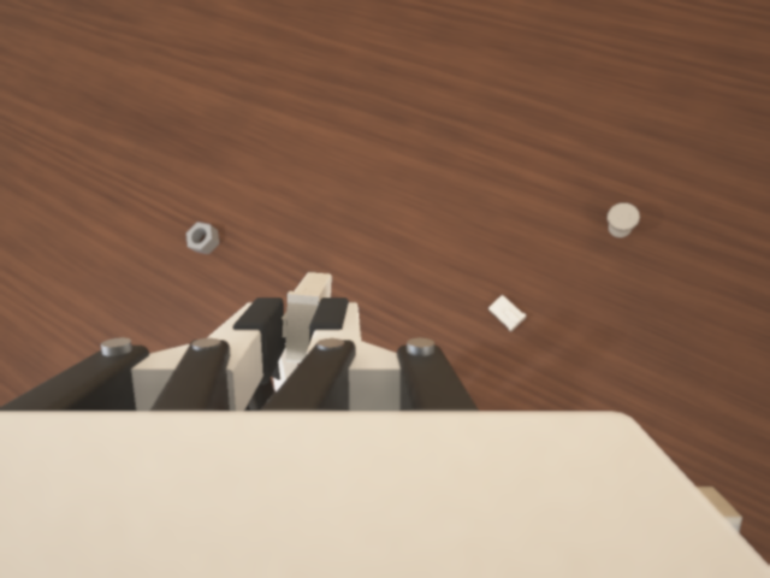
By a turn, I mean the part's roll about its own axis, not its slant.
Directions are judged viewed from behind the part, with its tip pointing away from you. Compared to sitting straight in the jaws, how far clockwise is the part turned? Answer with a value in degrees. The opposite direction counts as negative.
5
